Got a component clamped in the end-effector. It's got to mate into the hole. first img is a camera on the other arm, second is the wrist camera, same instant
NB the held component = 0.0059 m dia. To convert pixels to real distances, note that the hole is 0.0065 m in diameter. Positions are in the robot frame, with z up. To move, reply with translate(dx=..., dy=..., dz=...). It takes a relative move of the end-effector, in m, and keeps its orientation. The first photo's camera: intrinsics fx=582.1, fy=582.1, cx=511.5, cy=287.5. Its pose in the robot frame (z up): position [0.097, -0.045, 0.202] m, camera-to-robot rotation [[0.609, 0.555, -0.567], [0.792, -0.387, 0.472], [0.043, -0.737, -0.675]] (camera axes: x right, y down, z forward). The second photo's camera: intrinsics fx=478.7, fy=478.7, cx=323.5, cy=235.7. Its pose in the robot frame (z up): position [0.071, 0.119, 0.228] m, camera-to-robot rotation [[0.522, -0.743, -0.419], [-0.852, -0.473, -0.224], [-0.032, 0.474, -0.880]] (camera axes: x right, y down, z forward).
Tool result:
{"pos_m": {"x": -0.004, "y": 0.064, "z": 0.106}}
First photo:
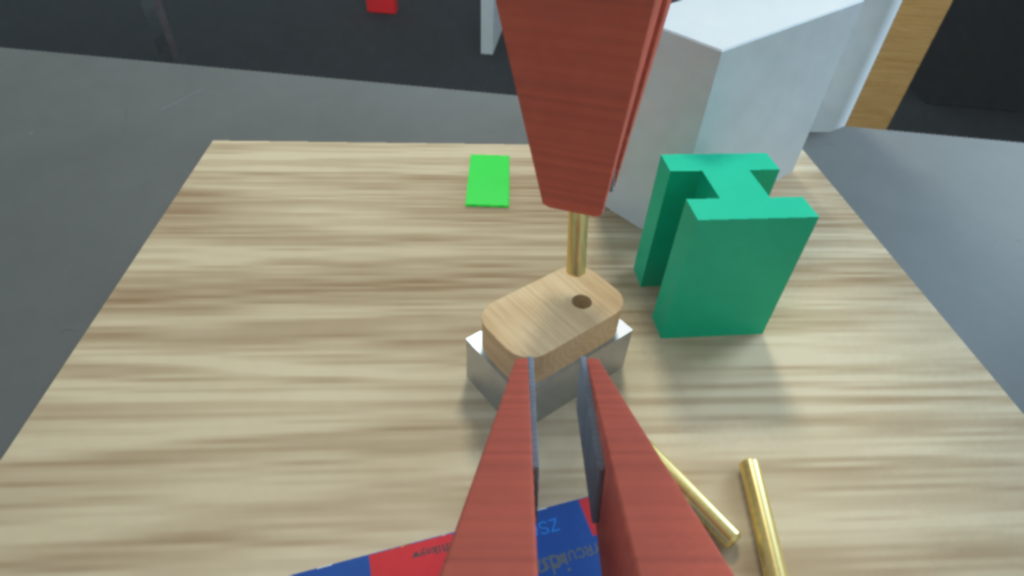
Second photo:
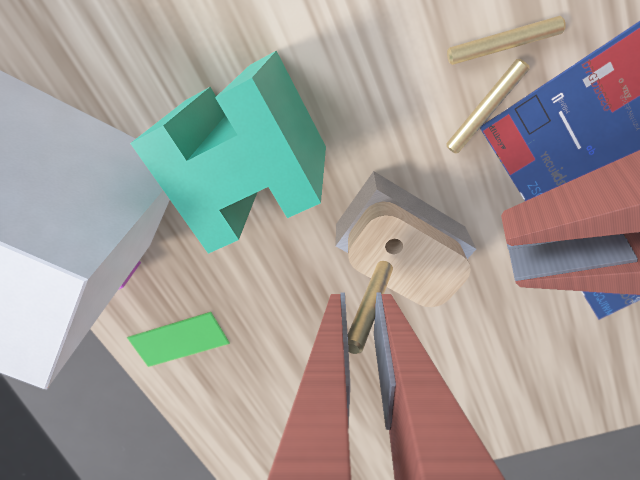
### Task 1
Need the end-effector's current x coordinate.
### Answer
-0.004
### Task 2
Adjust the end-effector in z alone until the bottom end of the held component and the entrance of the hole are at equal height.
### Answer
translate(dx=0.000, dy=0.000, dz=-0.007)
